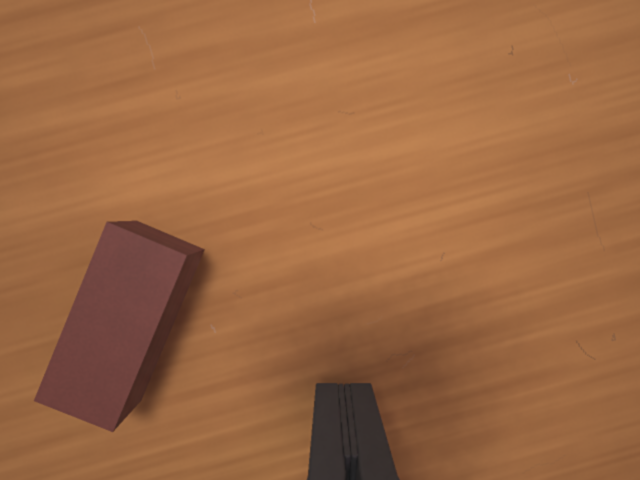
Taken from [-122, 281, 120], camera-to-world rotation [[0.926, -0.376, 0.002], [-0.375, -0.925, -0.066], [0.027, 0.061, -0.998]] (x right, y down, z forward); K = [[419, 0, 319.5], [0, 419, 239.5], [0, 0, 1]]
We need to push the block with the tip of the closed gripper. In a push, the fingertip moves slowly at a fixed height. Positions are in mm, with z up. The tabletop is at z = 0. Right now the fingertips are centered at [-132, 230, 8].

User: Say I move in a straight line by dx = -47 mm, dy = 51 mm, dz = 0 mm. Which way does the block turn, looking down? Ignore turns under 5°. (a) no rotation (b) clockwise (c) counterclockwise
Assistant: c
